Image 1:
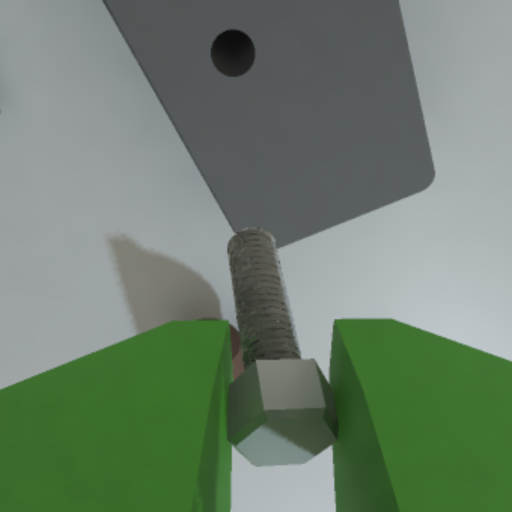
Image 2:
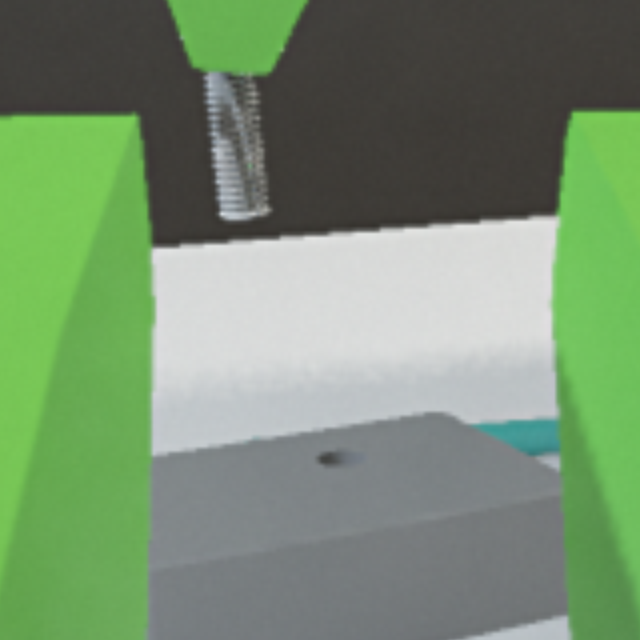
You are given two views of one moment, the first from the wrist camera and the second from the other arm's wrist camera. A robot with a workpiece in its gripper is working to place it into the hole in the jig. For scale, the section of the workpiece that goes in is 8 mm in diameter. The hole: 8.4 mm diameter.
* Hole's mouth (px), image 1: (233, 53)
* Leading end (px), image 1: (251, 246)
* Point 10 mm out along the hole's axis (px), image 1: (236, 75)
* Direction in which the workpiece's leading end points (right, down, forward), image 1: [-0.13, -0.78, 0.61]
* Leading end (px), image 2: (244, 212)
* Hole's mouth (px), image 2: (341, 458)
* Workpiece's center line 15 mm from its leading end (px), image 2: (234, 118)
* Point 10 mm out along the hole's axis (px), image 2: (340, 398)
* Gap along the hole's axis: 40.6 mm
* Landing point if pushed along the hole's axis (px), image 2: (254, 461)
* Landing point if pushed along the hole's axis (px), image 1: (236, 126)
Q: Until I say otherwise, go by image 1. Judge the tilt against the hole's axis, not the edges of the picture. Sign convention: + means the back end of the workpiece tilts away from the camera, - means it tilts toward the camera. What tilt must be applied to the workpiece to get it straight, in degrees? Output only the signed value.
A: -4.0
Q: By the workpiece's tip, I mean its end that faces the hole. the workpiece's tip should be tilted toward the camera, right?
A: no
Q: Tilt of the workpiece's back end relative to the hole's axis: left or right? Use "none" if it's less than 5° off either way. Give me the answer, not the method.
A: none
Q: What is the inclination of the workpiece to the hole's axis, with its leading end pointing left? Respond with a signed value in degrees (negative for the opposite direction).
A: 2.2
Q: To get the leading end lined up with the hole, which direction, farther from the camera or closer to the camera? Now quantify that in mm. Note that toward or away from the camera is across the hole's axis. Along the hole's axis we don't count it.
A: 13.9 mm closer
